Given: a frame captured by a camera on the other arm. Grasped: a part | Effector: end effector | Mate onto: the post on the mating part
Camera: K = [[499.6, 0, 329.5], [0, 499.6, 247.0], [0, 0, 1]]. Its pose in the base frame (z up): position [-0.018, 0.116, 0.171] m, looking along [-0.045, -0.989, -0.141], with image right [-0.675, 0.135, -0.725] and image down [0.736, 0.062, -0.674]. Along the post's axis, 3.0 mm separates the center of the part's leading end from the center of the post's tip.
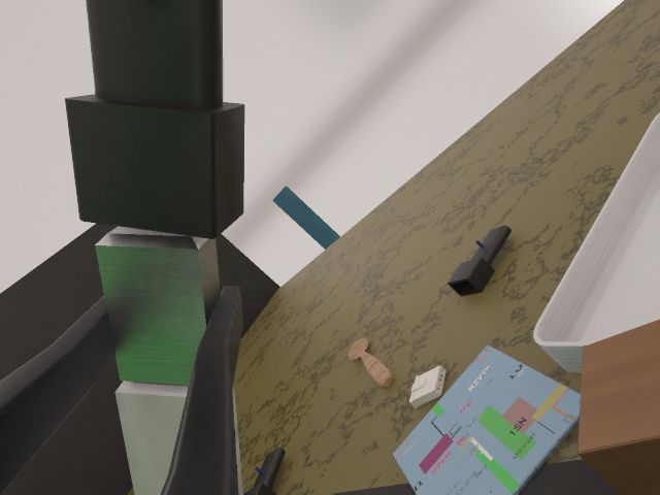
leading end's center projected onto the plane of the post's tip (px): [167, 230]

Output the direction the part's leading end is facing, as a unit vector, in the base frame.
[0.71, -0.33, -0.62]

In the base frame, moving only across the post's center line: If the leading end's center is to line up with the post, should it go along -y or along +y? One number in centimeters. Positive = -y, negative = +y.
0.1

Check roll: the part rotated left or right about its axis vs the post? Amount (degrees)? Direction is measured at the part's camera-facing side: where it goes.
left, 4°

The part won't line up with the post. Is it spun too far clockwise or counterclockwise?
It's spun 4° too far clockwise.
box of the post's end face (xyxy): [107, 223, 202, 236]

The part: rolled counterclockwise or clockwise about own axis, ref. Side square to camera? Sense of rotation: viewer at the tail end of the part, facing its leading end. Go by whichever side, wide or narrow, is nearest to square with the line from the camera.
clockwise

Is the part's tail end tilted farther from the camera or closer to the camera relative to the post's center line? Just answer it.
closer

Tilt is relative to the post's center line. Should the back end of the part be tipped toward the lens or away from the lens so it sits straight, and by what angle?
Away from the lens, 2°
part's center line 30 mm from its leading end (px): [157, 66]
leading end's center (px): [165, 216]
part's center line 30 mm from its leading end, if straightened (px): [146, 66]
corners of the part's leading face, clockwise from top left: [76, 221], [125, 197], [245, 213], [215, 240]

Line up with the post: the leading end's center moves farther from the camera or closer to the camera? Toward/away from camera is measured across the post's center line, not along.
farther

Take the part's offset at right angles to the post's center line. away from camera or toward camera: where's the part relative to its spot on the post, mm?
toward camera, 1 mm

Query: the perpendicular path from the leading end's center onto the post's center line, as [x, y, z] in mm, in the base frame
[1.7, -0.7, 2.0]
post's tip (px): [155, 229]

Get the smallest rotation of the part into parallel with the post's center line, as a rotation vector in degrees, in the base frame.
[2, 4, 0]

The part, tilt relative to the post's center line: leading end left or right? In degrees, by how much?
left, 4°

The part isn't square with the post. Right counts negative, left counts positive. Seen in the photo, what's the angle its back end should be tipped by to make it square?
4°
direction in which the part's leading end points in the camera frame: [-0.07, 0.92, 0.38]
